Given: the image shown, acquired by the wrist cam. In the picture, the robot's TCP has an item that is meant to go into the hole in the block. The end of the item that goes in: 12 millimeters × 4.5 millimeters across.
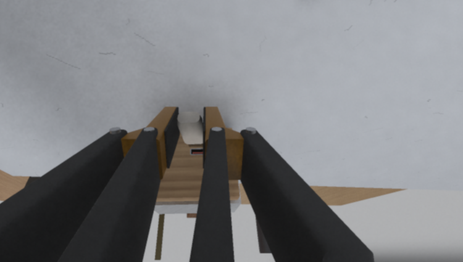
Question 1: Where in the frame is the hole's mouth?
[197, 151]

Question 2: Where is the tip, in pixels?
[196, 144]

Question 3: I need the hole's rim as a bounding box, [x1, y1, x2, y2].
[190, 148, 204, 154]

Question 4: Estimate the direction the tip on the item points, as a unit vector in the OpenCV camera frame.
[0.06, 0.47, 0.88]

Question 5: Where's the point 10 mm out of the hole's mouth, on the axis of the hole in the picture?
[197, 146]

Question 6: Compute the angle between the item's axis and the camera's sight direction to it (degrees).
22.6

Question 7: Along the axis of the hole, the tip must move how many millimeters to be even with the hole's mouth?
14.4 mm

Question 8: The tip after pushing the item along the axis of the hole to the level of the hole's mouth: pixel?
[196, 151]

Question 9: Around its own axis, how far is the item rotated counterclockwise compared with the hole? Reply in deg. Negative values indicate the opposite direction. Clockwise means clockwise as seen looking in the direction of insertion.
-1.3

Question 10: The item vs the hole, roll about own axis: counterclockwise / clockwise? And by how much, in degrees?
1.3° clockwise

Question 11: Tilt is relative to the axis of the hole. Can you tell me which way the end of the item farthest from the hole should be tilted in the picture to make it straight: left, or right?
Right

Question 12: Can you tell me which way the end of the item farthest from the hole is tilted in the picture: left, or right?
Left

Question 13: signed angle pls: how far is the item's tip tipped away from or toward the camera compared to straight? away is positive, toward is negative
+4.6°

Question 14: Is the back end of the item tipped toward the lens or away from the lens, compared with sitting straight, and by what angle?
Toward the lens, 4.6°
